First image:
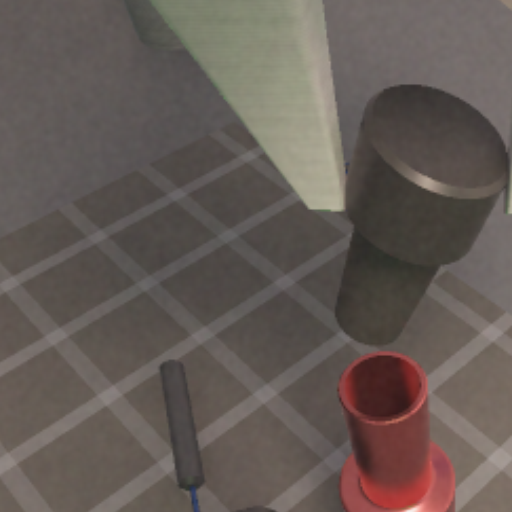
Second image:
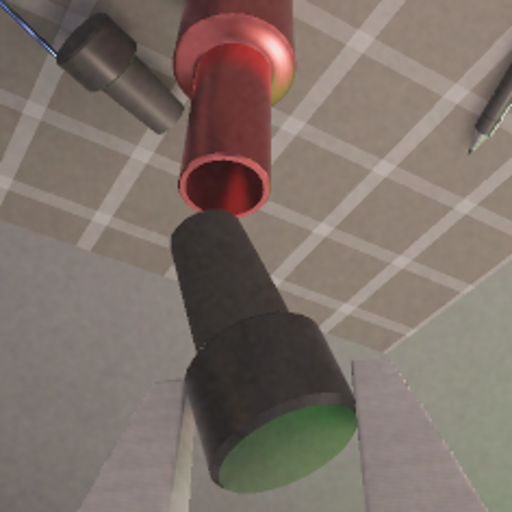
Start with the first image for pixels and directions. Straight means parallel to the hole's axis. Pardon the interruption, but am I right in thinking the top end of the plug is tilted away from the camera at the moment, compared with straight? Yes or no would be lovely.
No
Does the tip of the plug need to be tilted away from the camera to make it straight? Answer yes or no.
no
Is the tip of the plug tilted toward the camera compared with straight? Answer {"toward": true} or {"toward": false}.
{"toward": false}
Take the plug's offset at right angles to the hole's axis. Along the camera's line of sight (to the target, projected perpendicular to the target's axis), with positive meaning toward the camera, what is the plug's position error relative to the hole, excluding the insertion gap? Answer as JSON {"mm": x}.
{"mm": -4.7}
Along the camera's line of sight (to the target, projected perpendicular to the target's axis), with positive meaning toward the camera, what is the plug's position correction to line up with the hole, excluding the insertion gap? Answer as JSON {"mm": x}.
{"mm": 4.7}
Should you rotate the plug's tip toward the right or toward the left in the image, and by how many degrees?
Toward the right, 20°
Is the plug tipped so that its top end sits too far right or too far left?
right
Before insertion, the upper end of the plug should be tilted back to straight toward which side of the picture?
Left
